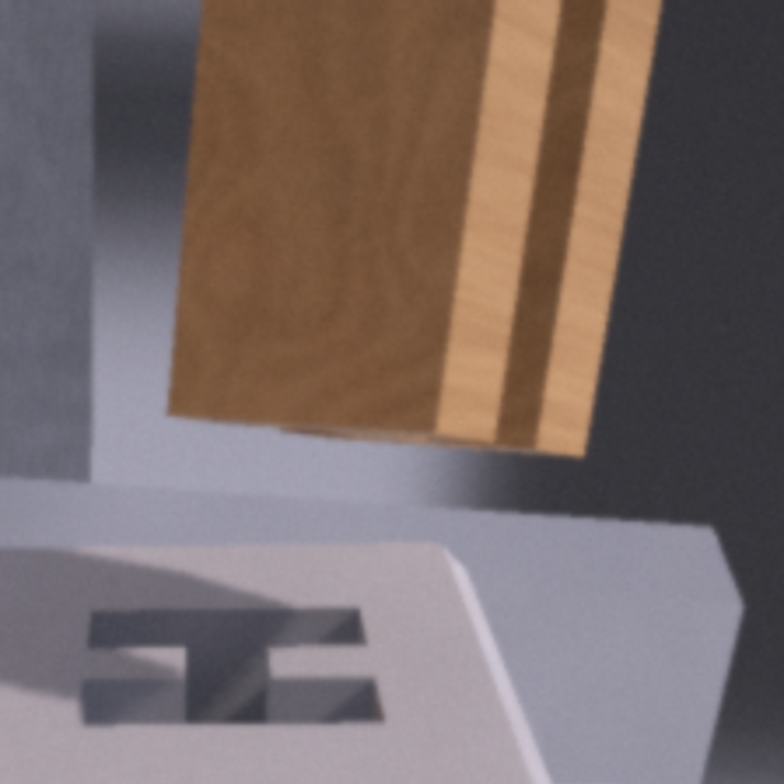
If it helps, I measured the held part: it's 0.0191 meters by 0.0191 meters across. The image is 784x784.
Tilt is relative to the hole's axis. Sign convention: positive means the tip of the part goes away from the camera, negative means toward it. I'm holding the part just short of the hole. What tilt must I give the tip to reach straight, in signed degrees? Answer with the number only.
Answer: 17.1
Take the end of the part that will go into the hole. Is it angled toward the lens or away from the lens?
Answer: Toward the lens
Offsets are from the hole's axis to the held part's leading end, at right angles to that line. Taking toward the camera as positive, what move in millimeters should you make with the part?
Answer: 3 mm
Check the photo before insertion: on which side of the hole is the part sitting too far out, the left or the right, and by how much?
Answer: The right, 9 mm
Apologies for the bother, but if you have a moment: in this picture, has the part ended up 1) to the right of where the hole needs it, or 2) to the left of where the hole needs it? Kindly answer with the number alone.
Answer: 1
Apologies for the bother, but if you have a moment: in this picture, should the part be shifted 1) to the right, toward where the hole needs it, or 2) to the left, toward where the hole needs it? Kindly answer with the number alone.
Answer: 2
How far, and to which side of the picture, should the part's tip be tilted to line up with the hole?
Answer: 4.6° to the right
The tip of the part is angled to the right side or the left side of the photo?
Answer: It is angled to the left side.
